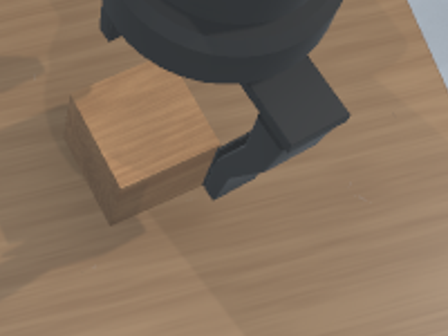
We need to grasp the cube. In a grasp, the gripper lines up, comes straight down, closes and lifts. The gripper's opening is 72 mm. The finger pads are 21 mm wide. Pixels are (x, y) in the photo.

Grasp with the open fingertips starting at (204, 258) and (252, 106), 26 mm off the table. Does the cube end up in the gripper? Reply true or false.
false
